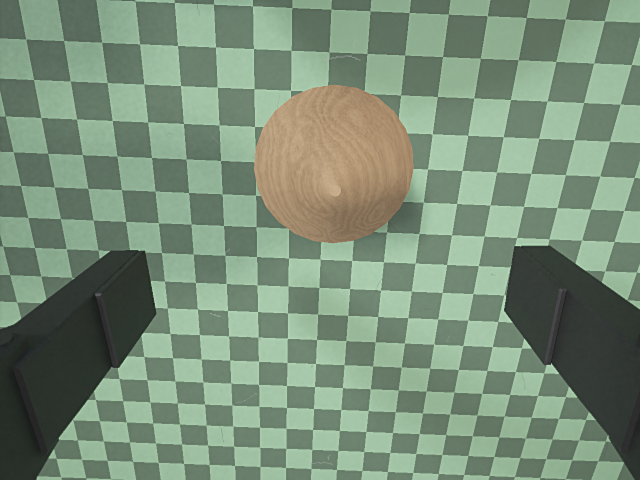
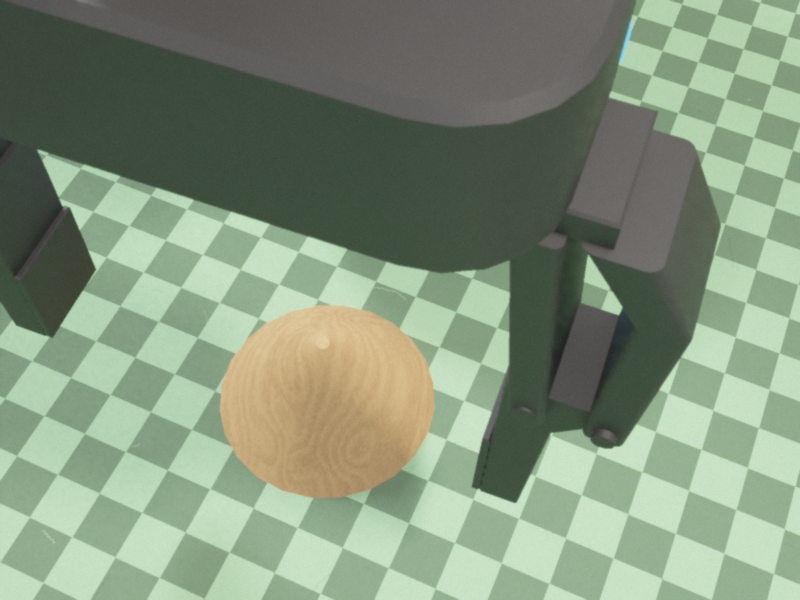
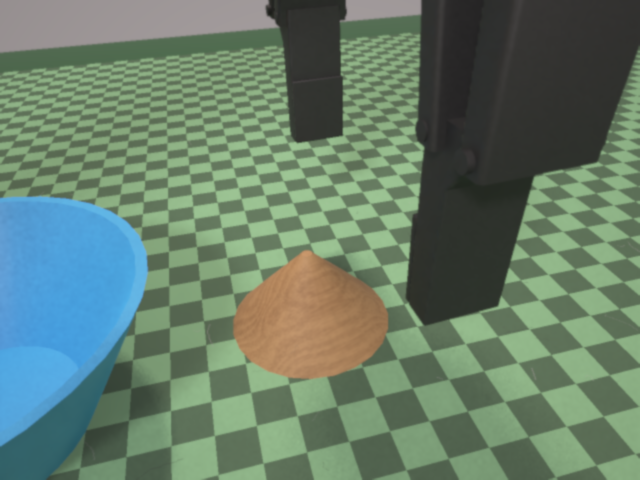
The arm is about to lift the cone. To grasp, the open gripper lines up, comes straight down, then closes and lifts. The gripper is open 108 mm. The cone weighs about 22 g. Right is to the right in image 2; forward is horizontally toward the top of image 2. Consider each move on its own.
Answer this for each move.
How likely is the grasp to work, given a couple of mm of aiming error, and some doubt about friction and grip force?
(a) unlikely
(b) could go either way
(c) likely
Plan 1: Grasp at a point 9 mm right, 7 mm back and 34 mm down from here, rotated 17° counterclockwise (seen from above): a
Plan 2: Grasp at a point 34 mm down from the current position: a
